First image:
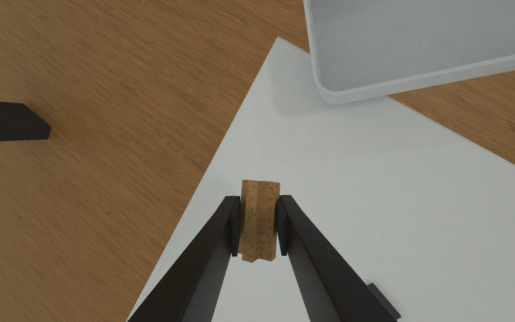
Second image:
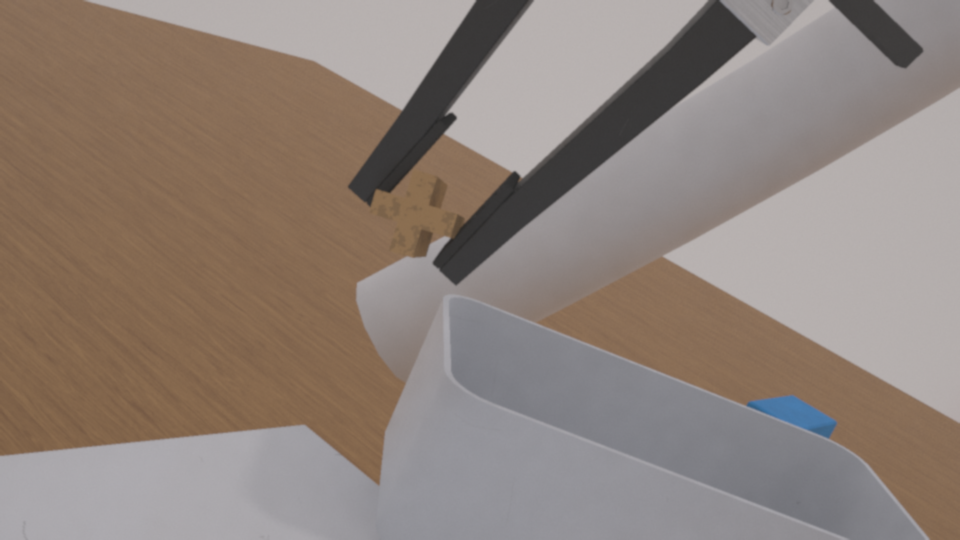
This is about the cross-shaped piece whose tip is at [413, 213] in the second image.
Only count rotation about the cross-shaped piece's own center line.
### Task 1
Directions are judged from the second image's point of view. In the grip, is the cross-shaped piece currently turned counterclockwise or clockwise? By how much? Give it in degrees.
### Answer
26° counterclockwise
